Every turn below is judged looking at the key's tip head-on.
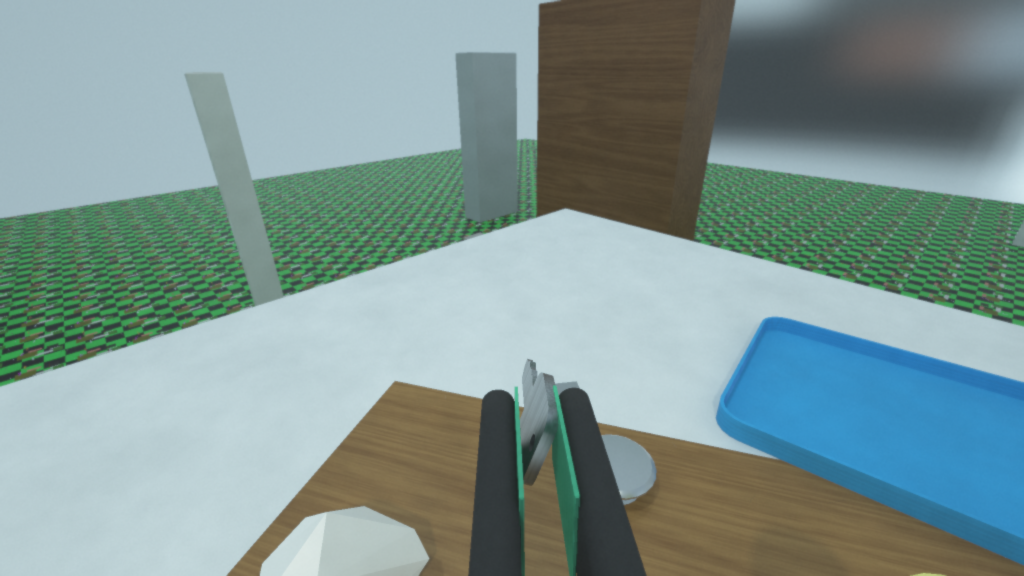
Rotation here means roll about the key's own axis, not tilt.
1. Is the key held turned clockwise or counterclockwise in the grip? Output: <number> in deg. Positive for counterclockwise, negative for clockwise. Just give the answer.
19.7
